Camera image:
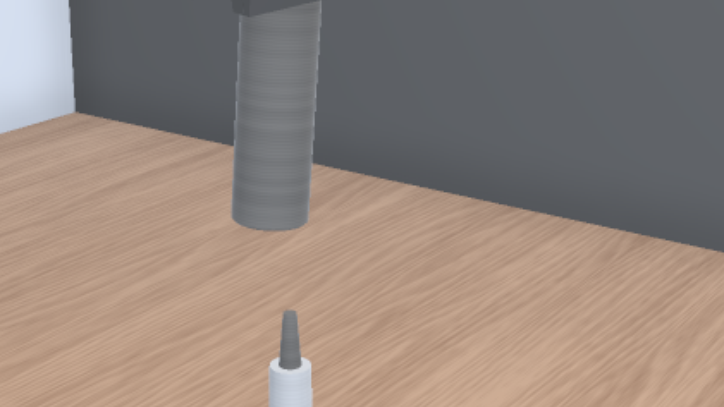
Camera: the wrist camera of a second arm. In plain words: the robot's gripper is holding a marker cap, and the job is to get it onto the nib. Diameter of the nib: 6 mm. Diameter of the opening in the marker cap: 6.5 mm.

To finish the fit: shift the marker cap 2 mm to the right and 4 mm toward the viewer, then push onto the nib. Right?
Not yet. Tilt the marker cap's back end 3° to the left, pivoting on its leading end. Then make that move, and push it straight on.
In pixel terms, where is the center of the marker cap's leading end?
[269, 219]
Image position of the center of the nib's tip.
[289, 312]
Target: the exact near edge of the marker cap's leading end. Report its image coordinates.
[269, 231]
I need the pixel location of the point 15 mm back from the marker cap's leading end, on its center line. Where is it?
[275, 106]
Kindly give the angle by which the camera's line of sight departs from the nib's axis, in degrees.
66
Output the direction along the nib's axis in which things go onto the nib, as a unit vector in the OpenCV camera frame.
[-0.01, 0.95, 0.30]
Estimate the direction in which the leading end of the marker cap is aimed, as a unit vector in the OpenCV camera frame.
[-0.07, 0.96, 0.27]
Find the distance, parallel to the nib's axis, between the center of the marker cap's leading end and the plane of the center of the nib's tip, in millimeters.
12 mm
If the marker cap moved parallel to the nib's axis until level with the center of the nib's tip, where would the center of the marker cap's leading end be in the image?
[270, 301]
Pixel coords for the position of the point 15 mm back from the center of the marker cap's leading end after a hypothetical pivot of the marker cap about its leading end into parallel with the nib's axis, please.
[268, 107]
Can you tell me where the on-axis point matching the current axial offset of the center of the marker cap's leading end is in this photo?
[289, 228]
